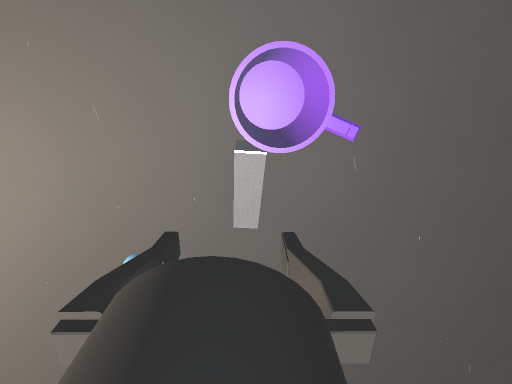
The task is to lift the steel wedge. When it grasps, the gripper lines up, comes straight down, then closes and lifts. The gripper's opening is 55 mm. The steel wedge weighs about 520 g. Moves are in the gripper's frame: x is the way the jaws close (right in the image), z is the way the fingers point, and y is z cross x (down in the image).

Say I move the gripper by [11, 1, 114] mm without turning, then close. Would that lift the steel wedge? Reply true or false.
true
